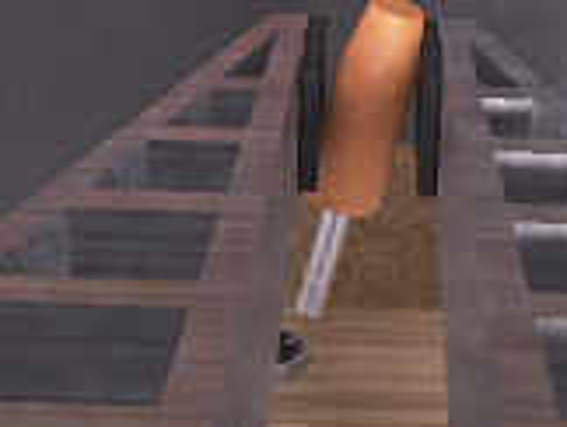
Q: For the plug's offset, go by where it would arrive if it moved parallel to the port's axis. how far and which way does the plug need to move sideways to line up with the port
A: 4.9 mm left
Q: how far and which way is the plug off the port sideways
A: 4.9 mm right
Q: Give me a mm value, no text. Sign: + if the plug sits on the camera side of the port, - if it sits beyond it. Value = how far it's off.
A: 3.2
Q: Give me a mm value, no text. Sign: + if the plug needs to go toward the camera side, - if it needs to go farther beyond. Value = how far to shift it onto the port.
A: -3.2
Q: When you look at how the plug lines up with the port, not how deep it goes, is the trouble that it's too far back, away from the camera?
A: No
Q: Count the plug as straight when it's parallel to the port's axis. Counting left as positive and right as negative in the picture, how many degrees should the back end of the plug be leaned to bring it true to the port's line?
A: 13°
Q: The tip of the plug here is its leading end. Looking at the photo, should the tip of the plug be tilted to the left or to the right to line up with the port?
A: To the right.
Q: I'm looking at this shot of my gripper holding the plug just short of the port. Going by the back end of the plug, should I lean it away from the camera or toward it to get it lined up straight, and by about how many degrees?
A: Away from the camera, 2°
